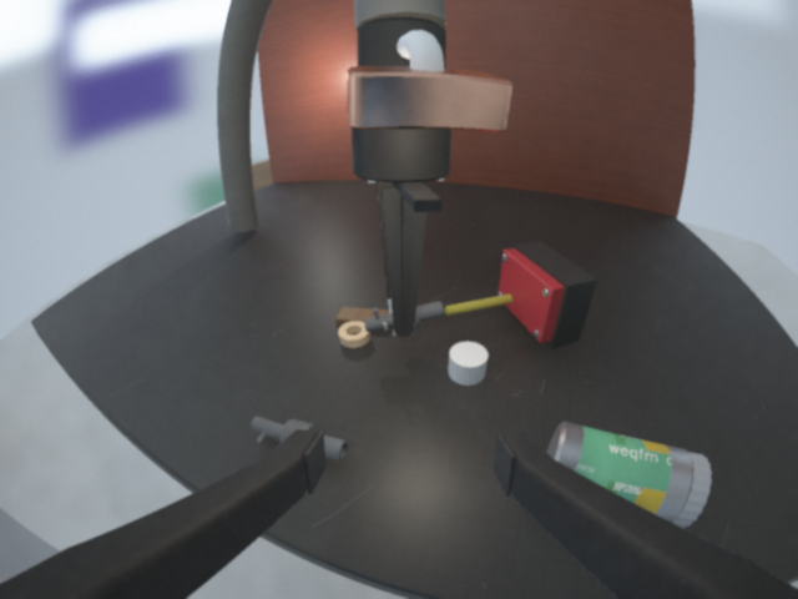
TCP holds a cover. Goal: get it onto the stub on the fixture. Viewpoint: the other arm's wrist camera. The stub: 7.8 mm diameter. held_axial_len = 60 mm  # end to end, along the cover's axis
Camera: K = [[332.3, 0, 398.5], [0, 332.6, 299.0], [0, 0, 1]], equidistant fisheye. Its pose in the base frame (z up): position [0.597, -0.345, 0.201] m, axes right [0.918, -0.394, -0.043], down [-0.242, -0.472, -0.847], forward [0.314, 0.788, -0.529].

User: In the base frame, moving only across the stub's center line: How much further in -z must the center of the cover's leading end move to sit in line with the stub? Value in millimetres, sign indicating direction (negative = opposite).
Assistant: 5.4
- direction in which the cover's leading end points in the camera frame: [0.97, -0.21, 0.13]

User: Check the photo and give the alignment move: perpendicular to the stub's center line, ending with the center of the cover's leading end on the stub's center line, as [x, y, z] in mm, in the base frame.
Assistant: [0.5, 3.0, -5.4]

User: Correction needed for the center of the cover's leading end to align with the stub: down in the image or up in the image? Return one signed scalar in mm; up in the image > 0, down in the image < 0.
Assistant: -2.5
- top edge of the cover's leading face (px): (439, 301)
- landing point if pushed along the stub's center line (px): (447, 307)
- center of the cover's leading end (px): (441, 308)

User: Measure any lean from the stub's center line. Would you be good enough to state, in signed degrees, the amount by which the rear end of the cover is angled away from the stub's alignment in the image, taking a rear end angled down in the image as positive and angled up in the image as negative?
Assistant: +2°

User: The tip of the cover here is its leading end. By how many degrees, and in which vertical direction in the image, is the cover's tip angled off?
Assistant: 2° up

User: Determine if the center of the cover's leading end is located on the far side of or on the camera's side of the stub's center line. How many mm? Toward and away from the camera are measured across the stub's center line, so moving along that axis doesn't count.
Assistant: Unclear from this view: probably between 11.0 mm to the camera's side and 3.0 mm to the far side. I'd look again from closer, or from another side.

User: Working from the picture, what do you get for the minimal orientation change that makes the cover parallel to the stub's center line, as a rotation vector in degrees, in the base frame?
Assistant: [1, 4, 2]
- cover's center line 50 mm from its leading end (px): (378, 322)
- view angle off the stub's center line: 71°
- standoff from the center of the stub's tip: 5.2 mm
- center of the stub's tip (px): (445, 311)

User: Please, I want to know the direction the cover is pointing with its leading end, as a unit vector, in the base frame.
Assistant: [0.98, -0.18, 0.07]
